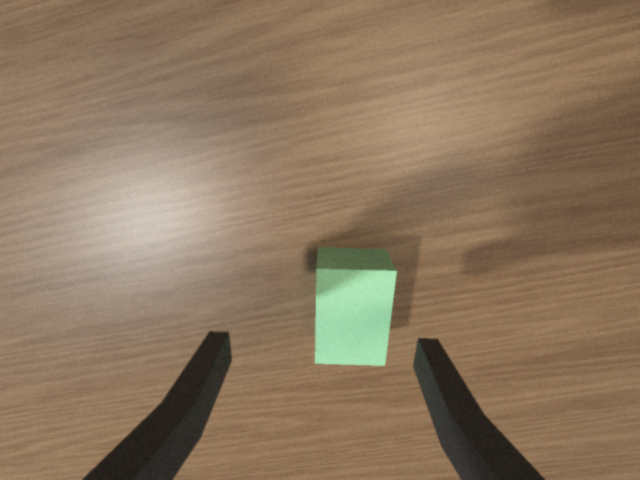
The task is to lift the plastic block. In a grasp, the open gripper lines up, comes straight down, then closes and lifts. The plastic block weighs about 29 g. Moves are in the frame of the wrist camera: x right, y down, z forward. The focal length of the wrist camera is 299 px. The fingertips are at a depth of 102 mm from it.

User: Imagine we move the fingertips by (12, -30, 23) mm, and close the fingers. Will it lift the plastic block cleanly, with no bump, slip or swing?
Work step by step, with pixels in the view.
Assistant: Open fingertips: (274, 255) and (425, 260)
Their height above the table: 12 mm
Way in: clear.
The fingers overlap it by 10 mm from their tips.
Width at the pads: 30 mm
Once gripped, the pads press on it head-on.
Weight: about 29 g
Center of mass: (351, 305), 22 mm horizontally from the middle of where it's gripped
The pads can hold that.
Answer: Yes

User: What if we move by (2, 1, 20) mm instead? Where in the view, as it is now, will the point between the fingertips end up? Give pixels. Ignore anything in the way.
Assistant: (328, 332)

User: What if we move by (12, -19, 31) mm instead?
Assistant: (348, 281)

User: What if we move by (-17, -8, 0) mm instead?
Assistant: (271, 325)

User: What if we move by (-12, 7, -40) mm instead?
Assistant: (267, 455)

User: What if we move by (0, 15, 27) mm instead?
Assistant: (322, 360)
